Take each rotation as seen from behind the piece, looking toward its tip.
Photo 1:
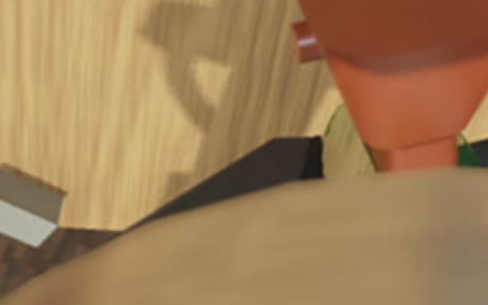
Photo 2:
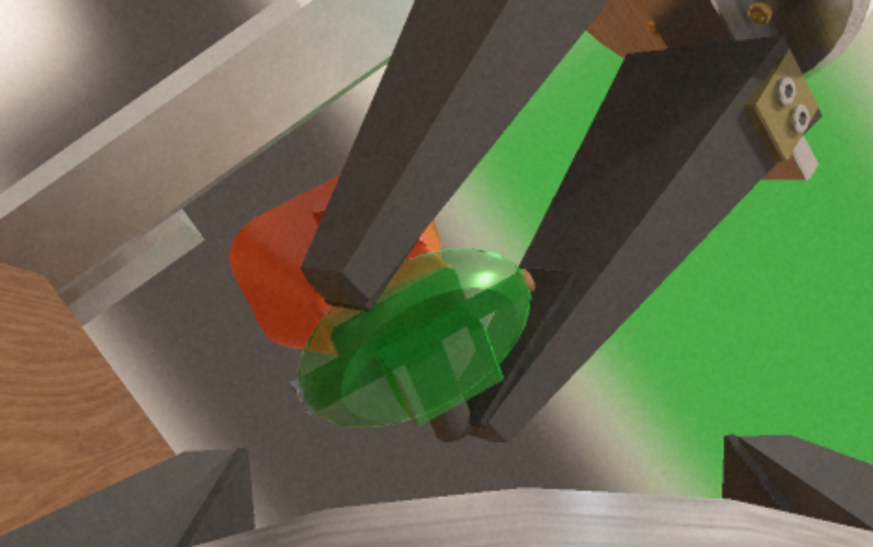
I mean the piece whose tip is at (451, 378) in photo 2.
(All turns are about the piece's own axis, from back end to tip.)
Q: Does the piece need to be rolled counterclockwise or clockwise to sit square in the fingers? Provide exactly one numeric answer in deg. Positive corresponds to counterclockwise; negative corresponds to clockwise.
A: -18
